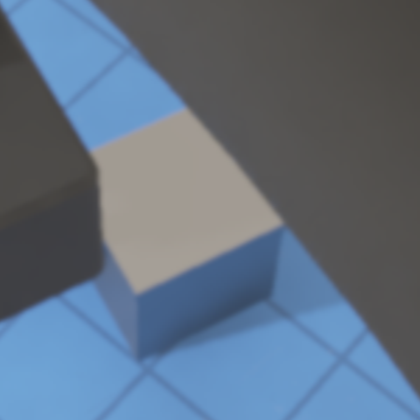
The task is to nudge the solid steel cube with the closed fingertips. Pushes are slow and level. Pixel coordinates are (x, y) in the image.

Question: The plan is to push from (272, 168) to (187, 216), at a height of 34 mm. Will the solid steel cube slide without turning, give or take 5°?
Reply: Yes
